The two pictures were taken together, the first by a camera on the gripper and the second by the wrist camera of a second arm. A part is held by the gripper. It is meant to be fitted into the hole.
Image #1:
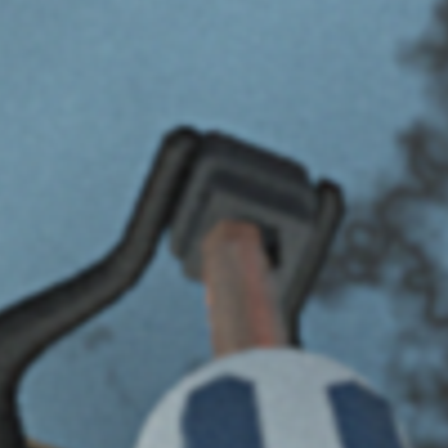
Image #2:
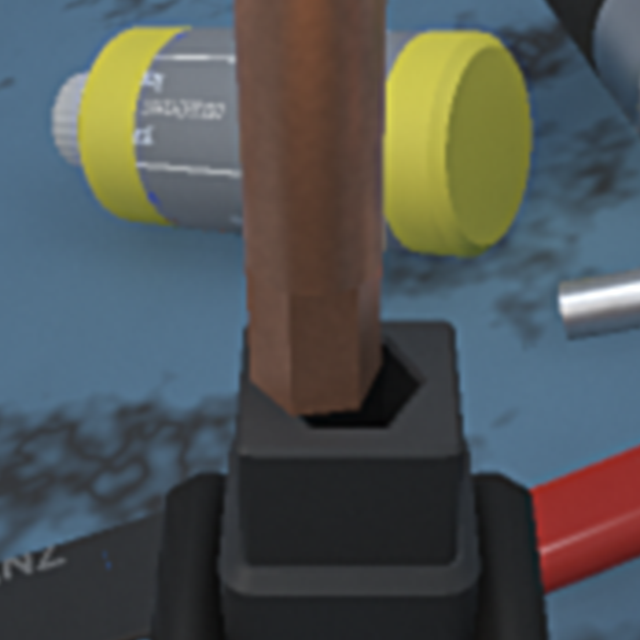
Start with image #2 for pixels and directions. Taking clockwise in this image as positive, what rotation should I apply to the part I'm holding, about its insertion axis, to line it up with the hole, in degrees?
+10°

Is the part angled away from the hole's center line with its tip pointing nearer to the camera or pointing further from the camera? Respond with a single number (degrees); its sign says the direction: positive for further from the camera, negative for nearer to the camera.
0
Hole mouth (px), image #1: (248, 251)
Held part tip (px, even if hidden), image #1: (233, 246)
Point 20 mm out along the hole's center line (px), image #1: (258, 305)
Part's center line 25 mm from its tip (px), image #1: (244, 315)
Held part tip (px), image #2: (316, 378)
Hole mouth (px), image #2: (349, 380)
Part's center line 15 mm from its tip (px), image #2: (312, 180)
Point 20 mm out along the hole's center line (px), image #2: (349, 106)
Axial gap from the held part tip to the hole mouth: 0 mm
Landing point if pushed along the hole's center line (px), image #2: (316, 380)
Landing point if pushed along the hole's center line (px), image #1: (233, 246)
